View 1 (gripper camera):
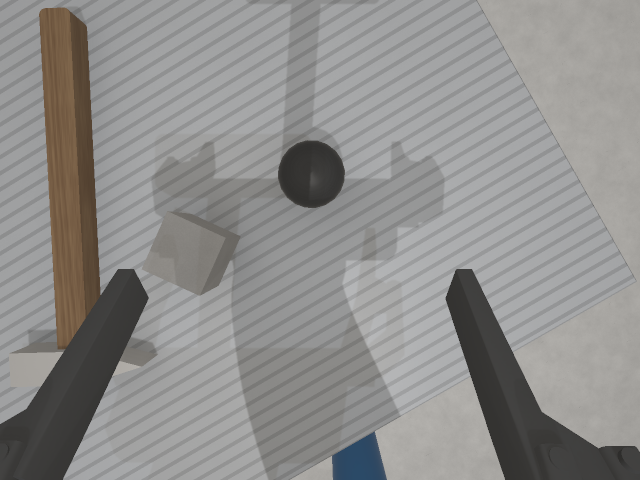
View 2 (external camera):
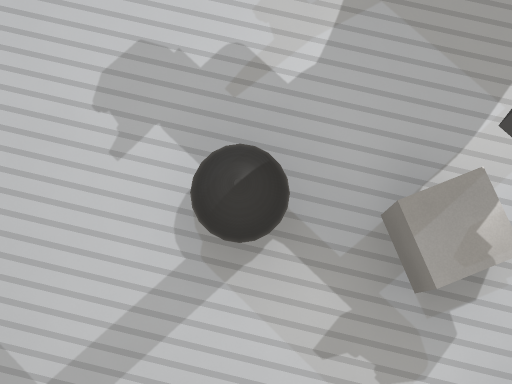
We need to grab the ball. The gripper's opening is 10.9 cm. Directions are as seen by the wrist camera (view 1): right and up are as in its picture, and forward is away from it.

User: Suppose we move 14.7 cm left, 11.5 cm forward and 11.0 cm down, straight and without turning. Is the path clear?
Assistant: Yes.

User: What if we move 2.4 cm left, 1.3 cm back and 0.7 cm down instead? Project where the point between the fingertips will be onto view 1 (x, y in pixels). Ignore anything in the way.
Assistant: (215, 310)

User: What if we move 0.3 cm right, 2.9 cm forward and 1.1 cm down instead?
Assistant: (306, 301)

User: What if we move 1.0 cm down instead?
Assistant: (295, 311)

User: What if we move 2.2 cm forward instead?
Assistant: (299, 277)
